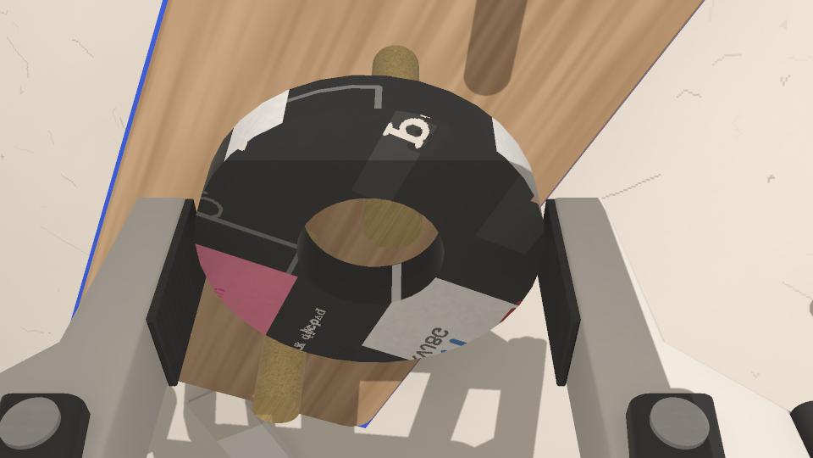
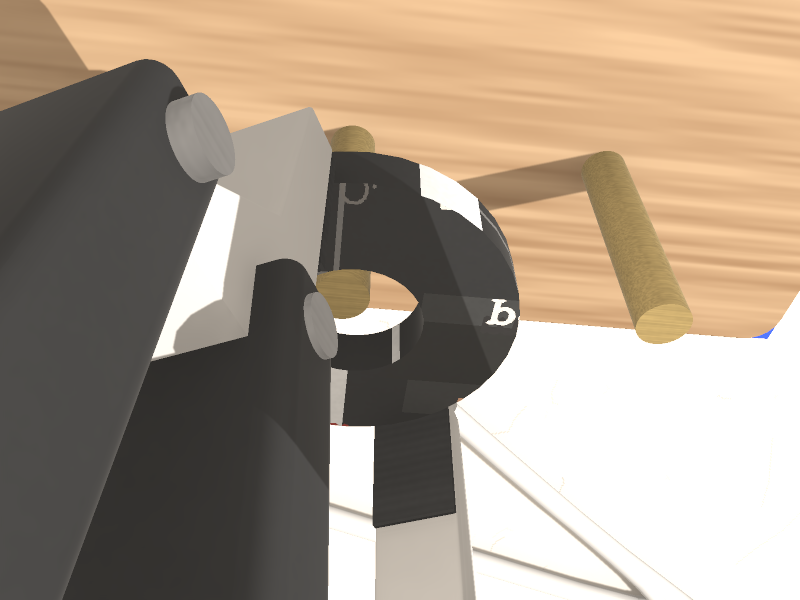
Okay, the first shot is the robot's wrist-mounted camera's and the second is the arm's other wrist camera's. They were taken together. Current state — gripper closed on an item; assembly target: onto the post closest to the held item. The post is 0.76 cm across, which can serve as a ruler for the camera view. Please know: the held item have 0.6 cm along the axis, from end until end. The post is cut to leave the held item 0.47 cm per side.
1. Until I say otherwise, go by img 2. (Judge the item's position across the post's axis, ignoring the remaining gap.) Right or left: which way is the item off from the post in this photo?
It's off to the right.

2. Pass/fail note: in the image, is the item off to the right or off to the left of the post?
Off to the right

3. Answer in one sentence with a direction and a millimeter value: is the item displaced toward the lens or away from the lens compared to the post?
It is displaced 3 mm toward the lens.

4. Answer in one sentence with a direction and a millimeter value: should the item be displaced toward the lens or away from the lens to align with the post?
It should be displaced 3 mm away from the lens.

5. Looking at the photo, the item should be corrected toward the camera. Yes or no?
No
